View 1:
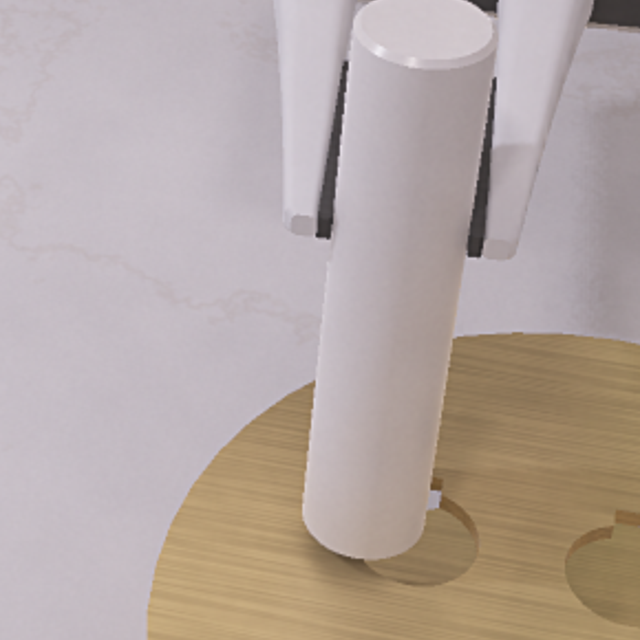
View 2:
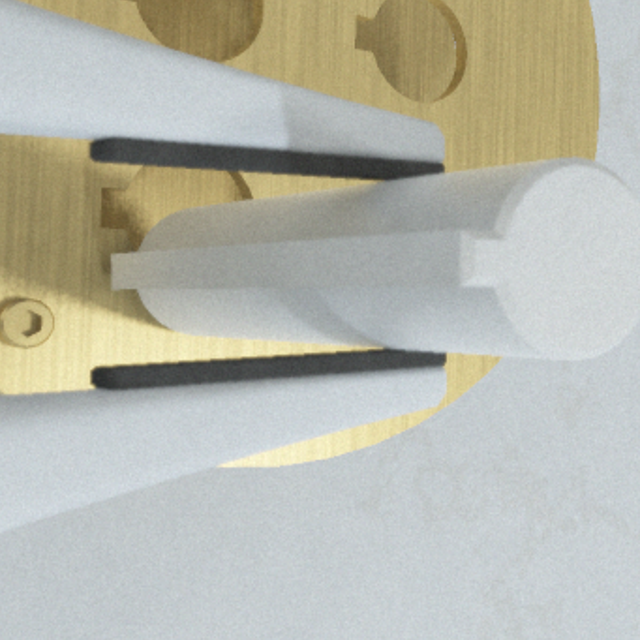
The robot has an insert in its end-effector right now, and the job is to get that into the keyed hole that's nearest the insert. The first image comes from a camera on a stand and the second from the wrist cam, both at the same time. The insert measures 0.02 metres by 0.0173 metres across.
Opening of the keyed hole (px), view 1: (415, 536)

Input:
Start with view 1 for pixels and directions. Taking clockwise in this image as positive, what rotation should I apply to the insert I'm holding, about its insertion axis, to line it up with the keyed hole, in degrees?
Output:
+3°

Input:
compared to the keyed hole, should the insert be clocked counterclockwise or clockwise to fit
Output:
clockwise
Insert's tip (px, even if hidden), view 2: (201, 271)
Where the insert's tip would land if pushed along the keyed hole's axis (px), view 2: (193, 271)
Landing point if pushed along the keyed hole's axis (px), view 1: (361, 528)
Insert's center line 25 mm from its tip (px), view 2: (282, 268)
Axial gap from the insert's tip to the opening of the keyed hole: 2.1 mm
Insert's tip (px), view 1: (362, 519)

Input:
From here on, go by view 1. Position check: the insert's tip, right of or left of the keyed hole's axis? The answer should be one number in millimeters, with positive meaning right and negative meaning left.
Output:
-7.7

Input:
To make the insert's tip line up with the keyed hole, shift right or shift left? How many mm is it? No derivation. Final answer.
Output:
7.7 mm right

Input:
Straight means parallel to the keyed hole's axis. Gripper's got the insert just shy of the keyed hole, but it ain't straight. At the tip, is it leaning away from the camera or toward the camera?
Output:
Toward
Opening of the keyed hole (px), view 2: (192, 214)
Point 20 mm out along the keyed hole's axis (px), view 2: (267, 208)
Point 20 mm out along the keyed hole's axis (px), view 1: (430, 441)
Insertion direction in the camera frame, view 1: [0.01, 0.76, 0.65]

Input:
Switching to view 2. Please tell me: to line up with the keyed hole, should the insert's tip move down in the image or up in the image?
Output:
Up
